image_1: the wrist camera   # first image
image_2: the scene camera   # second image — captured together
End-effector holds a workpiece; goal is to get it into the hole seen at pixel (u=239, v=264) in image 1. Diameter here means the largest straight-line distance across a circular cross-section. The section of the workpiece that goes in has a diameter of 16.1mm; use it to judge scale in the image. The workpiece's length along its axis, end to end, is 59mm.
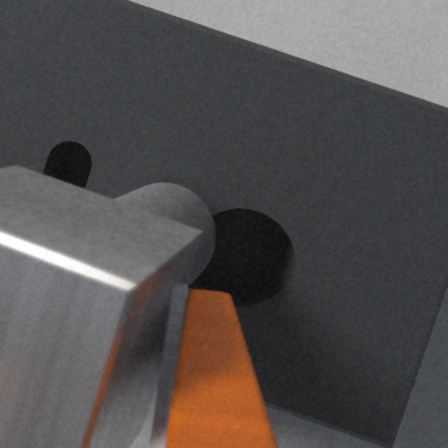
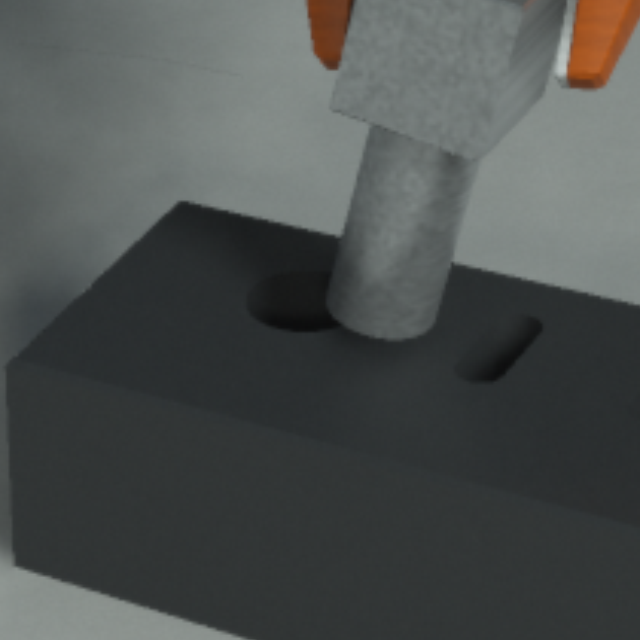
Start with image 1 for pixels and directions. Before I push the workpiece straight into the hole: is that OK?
No. Tilt the workpiece's rear end 10.4° to the right, pivoting on its tip. Move the workpiece 11.6 mm to the right and 5.2 mm toward the bottom of the picture. Then guide it straight in.
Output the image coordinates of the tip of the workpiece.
(164, 234)
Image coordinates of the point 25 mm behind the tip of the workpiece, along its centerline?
(109, 272)
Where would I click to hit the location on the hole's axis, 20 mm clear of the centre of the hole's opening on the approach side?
(240, 300)
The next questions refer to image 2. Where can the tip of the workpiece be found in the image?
(380, 307)
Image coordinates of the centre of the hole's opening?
(305, 301)
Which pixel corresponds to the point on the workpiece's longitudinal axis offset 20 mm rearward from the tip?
(411, 193)
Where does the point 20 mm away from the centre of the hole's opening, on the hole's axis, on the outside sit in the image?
(308, 184)
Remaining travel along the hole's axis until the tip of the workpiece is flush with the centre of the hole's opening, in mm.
2.8 mm
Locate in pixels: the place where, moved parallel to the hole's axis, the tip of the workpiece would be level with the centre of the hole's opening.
(379, 323)
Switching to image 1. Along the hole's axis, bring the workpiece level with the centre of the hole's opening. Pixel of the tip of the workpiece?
(166, 231)
